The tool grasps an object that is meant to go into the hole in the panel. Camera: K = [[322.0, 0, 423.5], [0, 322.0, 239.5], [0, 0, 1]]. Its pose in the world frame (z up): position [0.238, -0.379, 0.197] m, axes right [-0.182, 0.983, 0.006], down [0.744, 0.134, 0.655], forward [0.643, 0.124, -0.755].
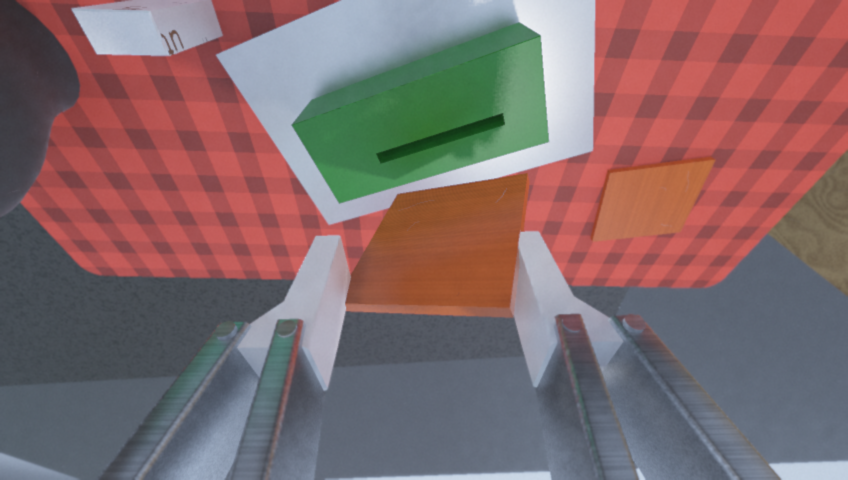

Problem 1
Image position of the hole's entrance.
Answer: [438, 139]

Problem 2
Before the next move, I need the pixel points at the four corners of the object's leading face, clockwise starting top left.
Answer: [397, 193], [527, 172], [529, 181], [401, 200]

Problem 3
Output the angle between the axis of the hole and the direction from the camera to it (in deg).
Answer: 24°

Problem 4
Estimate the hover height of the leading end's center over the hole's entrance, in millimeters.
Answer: 24.0 mm

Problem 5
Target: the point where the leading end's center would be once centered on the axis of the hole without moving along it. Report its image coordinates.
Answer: [440, 163]

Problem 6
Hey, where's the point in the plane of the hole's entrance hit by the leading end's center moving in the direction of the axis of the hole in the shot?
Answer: [453, 163]

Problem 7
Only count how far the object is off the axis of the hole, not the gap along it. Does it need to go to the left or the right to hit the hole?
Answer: left

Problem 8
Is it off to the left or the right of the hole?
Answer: right

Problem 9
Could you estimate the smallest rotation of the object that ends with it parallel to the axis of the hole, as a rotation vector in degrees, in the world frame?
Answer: [-16, -8, 0]

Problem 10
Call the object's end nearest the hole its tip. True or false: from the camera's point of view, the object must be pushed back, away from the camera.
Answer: False

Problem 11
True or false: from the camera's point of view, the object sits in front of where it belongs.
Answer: False

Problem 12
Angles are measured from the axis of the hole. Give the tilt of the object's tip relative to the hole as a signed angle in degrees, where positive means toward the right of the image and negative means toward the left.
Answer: +18°

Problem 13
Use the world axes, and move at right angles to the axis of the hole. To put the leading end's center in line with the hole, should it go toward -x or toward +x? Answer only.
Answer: -x

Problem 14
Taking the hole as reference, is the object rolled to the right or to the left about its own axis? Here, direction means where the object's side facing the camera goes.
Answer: Left

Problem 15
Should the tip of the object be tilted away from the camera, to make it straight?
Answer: Yes

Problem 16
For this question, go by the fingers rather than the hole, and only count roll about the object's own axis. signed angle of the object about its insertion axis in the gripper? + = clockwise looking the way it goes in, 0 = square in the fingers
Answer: -21°

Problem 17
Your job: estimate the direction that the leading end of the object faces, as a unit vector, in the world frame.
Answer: [-0.14, 0.27, -0.95]
